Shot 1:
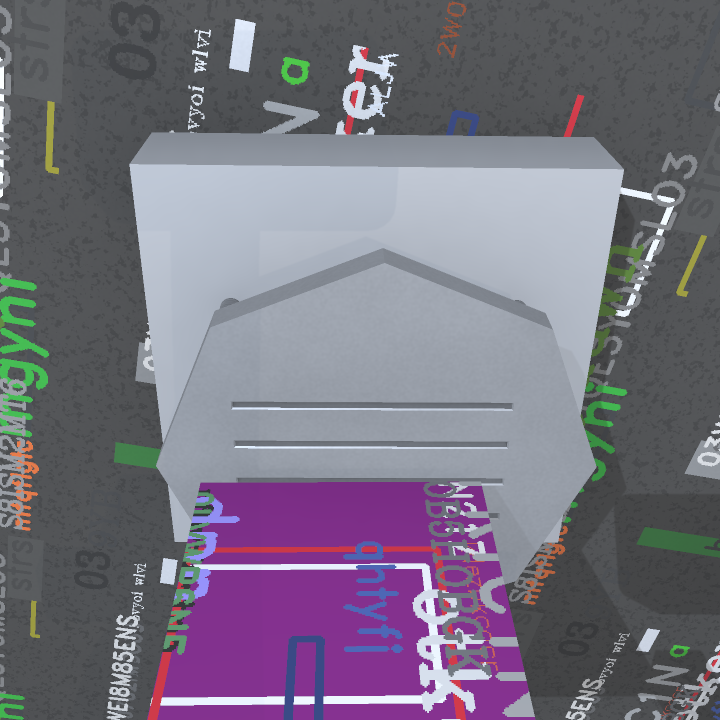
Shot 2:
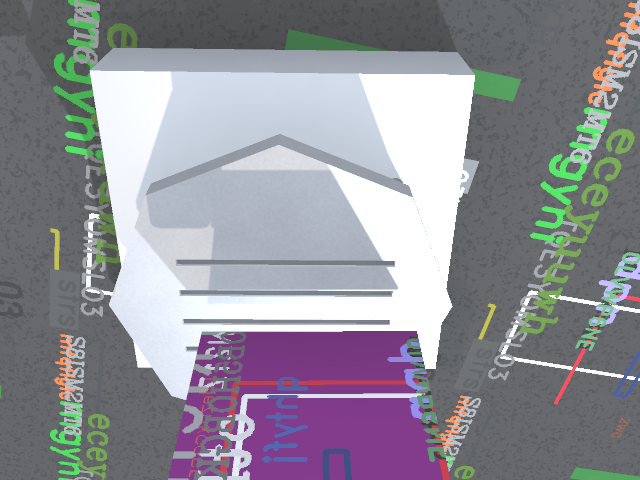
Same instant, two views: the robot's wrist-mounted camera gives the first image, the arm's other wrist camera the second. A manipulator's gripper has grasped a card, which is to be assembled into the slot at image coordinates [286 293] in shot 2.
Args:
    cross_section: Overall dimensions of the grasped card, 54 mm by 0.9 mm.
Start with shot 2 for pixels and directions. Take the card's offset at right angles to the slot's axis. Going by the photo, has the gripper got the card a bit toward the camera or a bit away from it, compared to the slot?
A bit away from the camera, 5.9 mm.

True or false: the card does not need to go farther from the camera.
True

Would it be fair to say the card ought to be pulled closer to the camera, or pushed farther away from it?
pulled

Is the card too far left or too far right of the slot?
right
